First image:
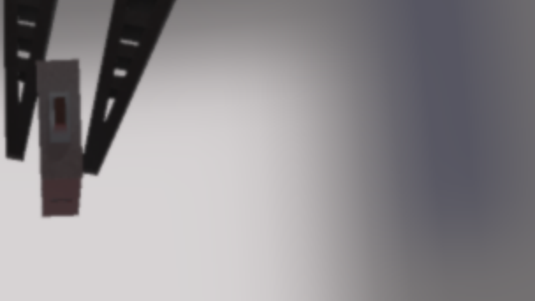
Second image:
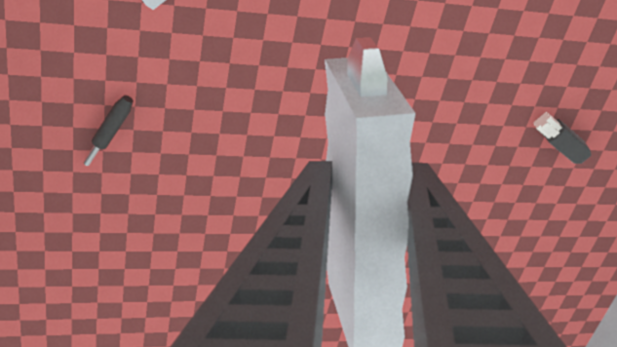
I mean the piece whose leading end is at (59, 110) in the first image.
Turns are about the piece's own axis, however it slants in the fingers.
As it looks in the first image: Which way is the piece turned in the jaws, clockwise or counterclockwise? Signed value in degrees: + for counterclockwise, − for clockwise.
13
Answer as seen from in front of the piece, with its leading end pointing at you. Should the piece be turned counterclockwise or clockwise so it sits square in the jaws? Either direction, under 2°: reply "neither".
clockwise
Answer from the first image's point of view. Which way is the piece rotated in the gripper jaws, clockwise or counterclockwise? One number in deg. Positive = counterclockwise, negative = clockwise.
13
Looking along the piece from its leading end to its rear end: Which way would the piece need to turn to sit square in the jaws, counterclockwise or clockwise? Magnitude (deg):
clockwise, 13°
